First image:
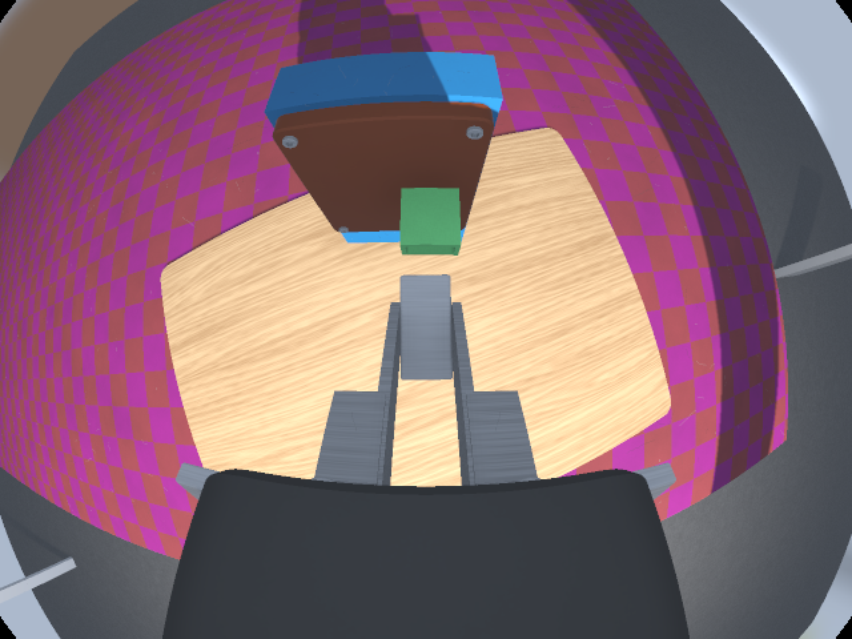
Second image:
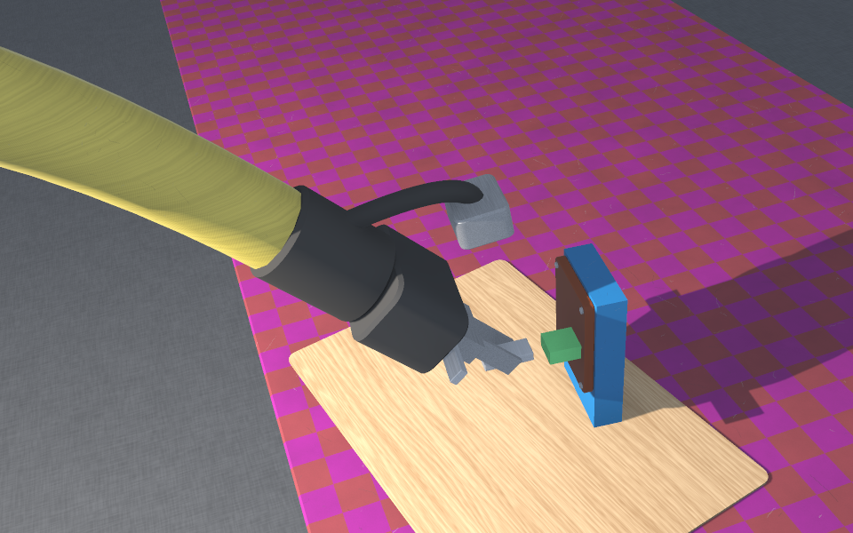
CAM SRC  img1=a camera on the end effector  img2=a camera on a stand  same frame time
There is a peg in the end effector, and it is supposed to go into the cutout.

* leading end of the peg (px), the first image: (425, 277)
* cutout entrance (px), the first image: (430, 250)
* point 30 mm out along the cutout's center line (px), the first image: (430, 331)
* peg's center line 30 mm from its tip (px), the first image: (426, 361)
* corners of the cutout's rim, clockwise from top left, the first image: (405, 246), (455, 246), (453, 253), (406, 253)
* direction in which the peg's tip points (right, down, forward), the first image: [-0.02, -0.99, 0.10]
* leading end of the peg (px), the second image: (530, 348)
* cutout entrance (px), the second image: (545, 349)
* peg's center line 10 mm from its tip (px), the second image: (516, 351)
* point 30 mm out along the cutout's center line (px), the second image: (505, 357)
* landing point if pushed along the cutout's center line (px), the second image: (544, 345)
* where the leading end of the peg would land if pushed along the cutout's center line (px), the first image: (425, 248)
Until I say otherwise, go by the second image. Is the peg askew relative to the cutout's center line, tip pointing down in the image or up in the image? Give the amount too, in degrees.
up, 1°
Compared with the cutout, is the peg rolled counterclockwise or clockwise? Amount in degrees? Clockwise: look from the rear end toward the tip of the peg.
0°
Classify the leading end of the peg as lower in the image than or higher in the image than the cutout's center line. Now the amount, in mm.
higher, 2 mm
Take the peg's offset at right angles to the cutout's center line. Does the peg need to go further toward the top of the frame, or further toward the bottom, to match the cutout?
Further toward the bottom
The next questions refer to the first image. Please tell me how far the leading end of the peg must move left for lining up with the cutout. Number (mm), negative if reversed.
-2
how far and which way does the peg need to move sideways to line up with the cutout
2 mm right
